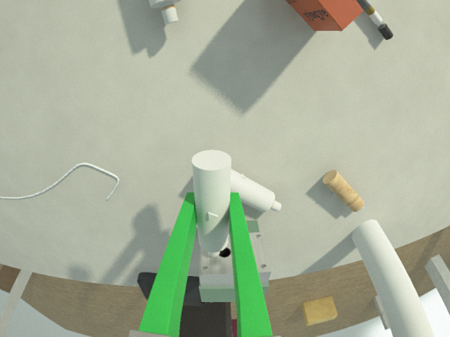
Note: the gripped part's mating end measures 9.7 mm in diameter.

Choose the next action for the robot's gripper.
Shift the gripped part 9 mm right and 5 mm away from the camera. Then push it straight in.

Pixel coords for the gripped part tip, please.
[213, 252]

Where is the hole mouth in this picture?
[224, 252]

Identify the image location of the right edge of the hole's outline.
[230, 252]

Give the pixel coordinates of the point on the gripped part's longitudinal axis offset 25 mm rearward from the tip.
[213, 233]

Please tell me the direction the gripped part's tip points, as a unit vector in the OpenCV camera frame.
[-0.02, 0.84, 0.54]

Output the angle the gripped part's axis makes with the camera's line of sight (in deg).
36 deg

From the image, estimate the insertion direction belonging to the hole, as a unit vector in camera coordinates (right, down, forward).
[-0.01, 0.84, 0.54]

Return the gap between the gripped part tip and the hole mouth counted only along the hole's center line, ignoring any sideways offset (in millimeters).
7 mm

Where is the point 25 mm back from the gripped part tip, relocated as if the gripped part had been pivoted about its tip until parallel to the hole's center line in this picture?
[213, 233]

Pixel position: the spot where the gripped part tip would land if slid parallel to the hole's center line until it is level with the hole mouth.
[214, 257]
